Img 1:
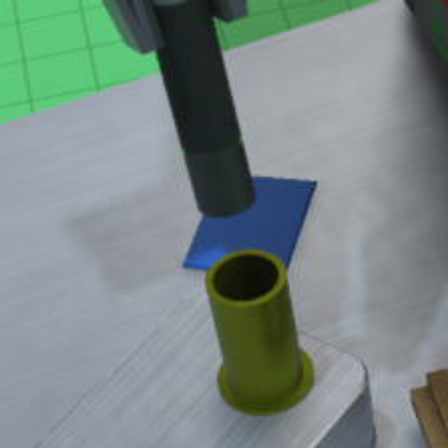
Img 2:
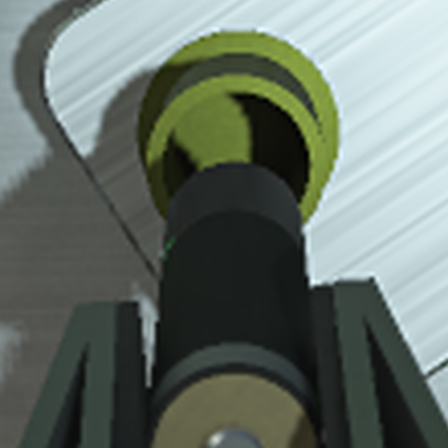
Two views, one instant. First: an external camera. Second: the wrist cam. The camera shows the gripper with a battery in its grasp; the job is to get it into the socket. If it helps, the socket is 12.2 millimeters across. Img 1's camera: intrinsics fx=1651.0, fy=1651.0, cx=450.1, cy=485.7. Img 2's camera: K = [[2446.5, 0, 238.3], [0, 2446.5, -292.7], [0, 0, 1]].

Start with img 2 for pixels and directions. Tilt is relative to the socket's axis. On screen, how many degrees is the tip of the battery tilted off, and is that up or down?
9°, up

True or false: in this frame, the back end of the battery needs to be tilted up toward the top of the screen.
True

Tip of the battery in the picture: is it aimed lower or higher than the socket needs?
higher

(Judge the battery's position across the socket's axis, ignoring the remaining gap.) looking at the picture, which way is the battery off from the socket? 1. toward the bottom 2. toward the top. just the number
1

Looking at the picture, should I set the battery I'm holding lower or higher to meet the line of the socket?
higher

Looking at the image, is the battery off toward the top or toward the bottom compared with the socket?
It's off toward the bottom of the image.
